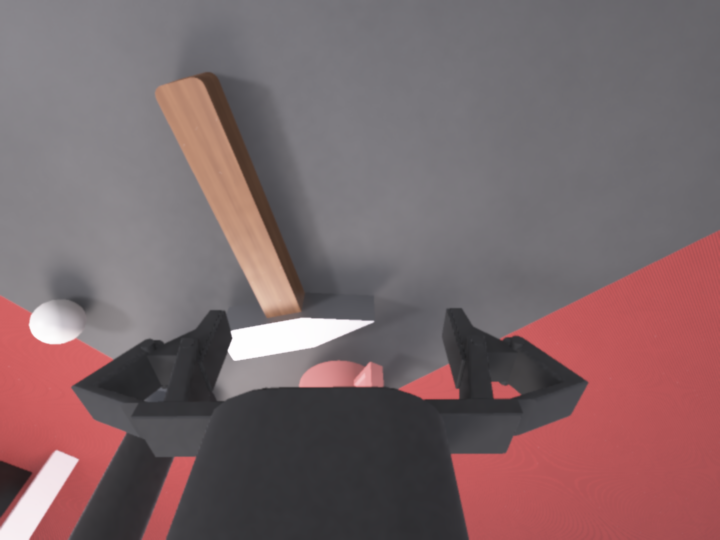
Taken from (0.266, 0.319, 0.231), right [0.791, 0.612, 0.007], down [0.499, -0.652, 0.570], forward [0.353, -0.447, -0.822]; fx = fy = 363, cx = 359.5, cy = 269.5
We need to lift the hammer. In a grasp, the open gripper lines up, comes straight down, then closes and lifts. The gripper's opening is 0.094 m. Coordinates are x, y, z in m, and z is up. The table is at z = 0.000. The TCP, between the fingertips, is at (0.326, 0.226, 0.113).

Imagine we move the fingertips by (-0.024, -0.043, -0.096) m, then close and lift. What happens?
It swings in the fingers, since they grip too far from its center of mass.

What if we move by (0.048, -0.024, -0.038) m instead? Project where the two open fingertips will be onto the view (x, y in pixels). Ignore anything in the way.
(303, 339) and (459, 337)

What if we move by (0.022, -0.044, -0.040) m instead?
(249, 337) and (405, 336)

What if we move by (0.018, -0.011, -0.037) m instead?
(269, 303) and (438, 302)

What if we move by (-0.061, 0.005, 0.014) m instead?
(61, 264) and (336, 262)
